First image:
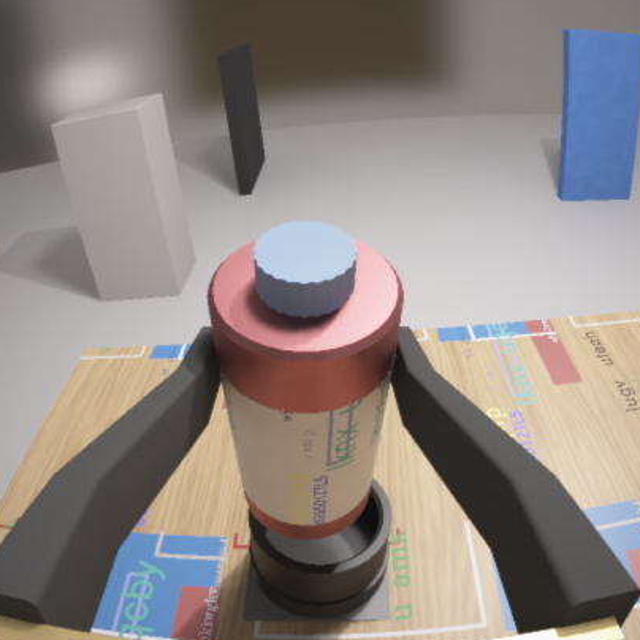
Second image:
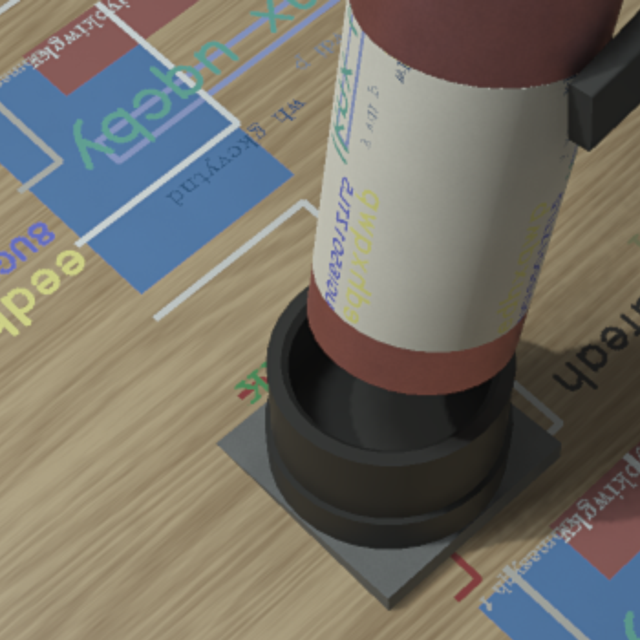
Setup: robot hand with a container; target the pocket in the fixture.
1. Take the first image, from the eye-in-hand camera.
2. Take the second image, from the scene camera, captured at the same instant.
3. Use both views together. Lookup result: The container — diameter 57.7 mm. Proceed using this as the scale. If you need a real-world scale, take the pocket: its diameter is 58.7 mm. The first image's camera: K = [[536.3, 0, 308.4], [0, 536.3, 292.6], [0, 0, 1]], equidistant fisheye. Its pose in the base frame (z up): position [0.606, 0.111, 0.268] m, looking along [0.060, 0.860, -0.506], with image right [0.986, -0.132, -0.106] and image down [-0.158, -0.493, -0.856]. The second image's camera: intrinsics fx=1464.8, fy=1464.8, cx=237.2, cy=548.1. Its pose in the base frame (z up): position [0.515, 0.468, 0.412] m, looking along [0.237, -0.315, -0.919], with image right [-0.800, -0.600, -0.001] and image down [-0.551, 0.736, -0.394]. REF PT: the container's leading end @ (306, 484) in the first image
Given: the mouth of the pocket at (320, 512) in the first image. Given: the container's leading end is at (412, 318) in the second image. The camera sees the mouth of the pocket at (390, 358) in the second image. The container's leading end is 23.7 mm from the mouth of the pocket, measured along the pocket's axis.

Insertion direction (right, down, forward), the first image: [0.00, 0.86, 0.51]
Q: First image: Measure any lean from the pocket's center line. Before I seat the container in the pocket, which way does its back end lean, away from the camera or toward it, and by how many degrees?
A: Toward the camera, by 10 degrees.
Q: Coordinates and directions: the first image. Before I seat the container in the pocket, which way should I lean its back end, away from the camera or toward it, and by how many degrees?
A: Away from the camera, by 10 degrees.
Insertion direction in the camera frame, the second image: [0.07, 0.46, 0.88]
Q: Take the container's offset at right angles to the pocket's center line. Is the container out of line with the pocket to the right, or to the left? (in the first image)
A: left
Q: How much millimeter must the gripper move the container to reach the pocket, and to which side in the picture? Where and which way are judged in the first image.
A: 6.4 mm to the right
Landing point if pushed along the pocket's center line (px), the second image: (409, 368)
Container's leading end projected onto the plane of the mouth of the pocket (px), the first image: (307, 514)
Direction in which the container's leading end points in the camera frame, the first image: [0.00, 0.75, 0.66]
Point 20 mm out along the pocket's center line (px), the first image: (320, 487)
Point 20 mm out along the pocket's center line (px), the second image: (392, 316)
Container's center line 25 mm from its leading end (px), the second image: (427, 250)
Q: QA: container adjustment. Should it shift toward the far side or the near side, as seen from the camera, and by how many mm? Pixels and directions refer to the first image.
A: Far side, 1.1 mm
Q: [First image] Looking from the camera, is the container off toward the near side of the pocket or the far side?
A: Near side
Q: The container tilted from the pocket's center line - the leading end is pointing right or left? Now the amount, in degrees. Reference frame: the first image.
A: 0°
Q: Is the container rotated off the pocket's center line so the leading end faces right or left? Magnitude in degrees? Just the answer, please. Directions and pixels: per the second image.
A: 6° left
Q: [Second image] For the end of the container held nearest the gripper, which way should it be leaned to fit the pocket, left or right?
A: left
